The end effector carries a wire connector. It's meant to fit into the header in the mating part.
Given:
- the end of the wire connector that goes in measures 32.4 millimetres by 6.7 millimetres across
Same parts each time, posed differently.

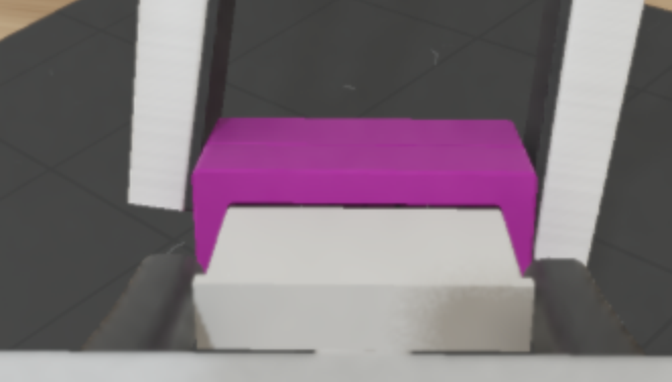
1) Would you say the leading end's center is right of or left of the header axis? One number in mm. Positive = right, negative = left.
0.0
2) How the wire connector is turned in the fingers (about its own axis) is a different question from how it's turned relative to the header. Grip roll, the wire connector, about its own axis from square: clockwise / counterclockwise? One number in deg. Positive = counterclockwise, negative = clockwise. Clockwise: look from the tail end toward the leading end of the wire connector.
0

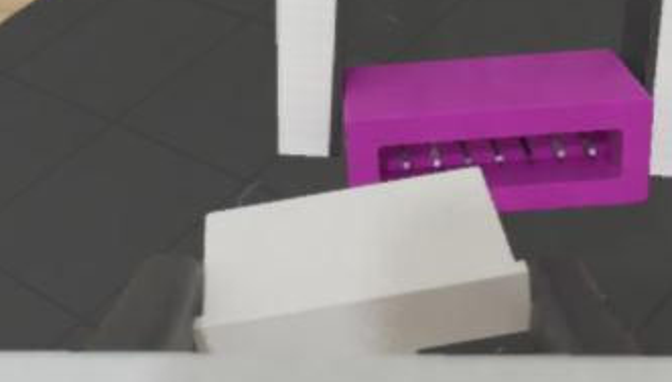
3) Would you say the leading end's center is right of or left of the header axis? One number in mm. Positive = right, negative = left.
-20.3
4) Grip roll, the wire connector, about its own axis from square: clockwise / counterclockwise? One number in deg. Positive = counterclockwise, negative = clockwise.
9

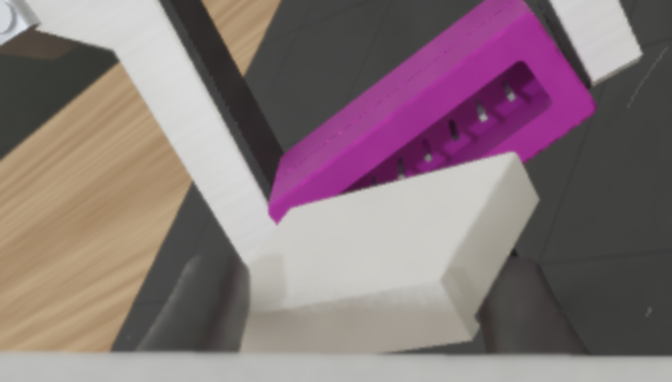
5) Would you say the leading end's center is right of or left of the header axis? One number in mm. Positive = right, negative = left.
-3.2
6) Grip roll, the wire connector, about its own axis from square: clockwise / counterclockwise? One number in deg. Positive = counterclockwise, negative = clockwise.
31

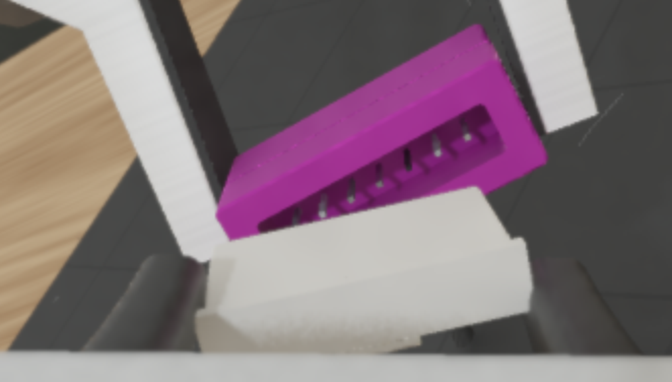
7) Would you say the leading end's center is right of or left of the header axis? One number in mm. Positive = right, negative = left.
-3.5
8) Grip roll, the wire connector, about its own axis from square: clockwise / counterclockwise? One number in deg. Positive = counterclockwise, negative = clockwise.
12

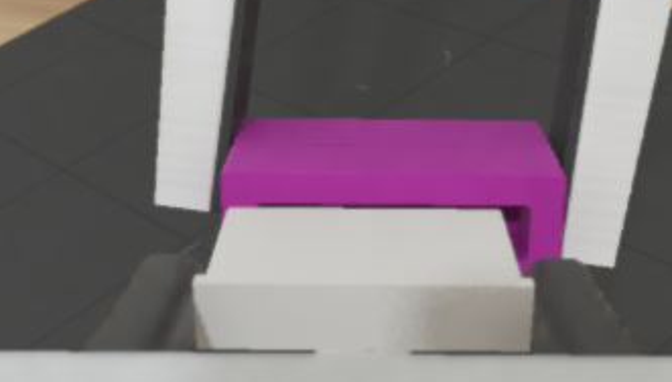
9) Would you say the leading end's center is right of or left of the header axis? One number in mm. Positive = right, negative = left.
-3.4
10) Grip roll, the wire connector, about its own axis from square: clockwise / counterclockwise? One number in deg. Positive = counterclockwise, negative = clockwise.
0

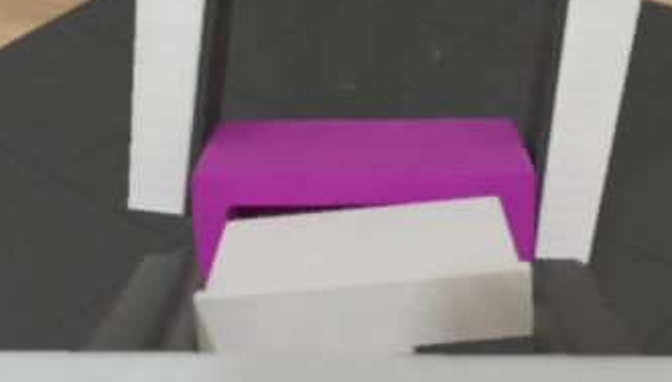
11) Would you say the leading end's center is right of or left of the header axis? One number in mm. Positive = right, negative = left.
0.0
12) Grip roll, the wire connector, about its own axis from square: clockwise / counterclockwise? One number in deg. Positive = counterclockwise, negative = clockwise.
6

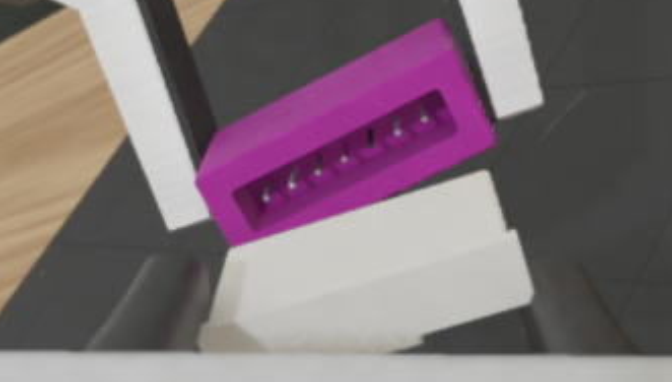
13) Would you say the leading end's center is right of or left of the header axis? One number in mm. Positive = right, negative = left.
3.0
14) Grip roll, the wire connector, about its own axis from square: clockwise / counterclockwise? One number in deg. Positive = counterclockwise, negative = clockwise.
19

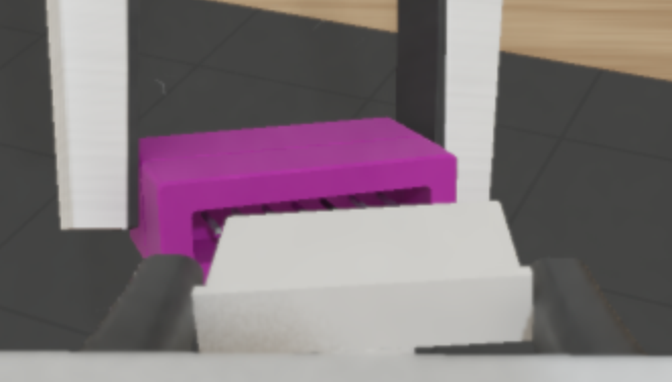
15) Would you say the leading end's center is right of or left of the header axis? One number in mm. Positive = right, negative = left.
1.2
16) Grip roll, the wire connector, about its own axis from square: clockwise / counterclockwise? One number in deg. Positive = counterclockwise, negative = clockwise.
4
